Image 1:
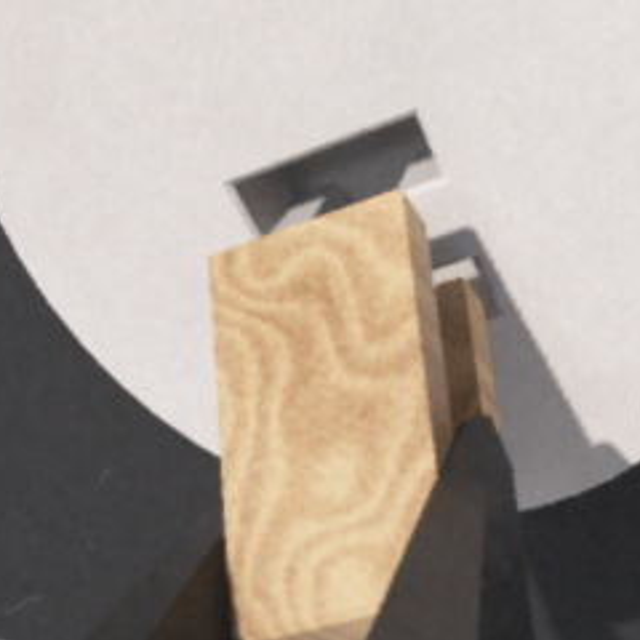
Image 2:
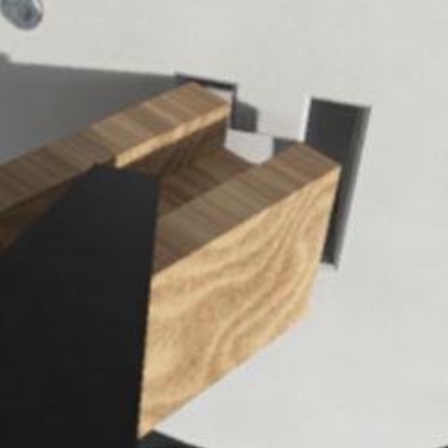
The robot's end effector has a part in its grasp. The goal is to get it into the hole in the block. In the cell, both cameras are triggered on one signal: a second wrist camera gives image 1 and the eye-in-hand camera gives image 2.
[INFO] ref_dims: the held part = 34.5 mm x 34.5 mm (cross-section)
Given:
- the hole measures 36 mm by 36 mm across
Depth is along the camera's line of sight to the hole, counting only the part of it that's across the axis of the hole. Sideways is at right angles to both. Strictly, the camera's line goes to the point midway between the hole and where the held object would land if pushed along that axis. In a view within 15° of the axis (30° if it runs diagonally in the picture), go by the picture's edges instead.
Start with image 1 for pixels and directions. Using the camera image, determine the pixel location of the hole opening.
(368, 251)
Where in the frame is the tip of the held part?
(353, 275)
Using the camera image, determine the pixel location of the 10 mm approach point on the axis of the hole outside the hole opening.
(356, 275)
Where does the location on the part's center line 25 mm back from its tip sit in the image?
(367, 404)
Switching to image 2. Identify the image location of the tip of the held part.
(255, 201)
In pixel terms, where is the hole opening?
(259, 178)
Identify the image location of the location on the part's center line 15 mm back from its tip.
(204, 230)
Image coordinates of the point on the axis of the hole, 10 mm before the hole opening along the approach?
(254, 204)
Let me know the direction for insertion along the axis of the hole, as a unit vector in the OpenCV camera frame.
[0.07, -0.69, 0.72]
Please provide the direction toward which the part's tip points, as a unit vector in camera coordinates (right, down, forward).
[0.60, -0.51, 0.61]
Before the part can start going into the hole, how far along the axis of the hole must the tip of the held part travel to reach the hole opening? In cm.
0.97 cm
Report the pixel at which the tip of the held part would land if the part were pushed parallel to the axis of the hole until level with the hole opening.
(260, 175)
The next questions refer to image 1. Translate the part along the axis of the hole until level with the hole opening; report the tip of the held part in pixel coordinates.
(365, 251)
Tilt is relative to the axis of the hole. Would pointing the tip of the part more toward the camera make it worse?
Yes
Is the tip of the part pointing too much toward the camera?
Yes
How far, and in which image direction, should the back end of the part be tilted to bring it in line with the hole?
27° to the left
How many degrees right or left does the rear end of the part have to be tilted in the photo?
27° left.
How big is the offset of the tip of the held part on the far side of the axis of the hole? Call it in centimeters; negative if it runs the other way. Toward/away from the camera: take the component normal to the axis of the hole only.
0.04
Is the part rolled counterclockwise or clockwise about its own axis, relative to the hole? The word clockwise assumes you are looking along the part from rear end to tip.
clockwise
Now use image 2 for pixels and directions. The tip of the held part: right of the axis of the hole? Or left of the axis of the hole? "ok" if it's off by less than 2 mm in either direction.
ok
